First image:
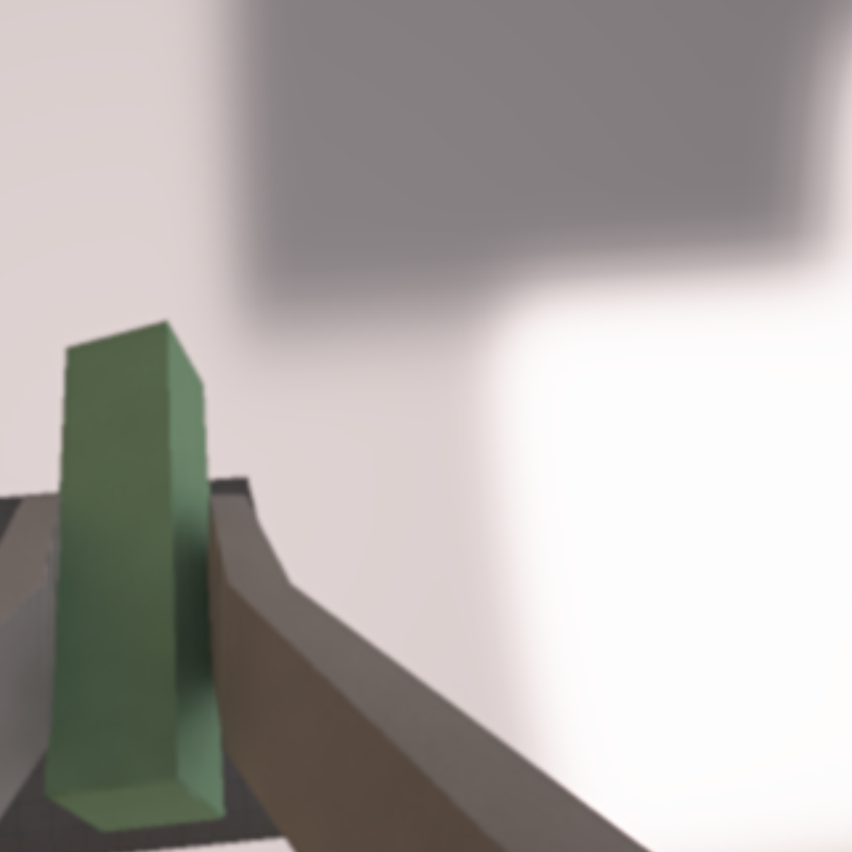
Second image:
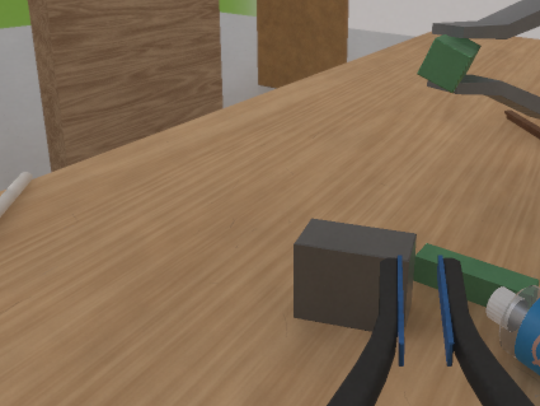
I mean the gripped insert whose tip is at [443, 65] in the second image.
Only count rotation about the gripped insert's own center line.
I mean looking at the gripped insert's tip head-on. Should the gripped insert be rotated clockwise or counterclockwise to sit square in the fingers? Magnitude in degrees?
22° counterclockwise
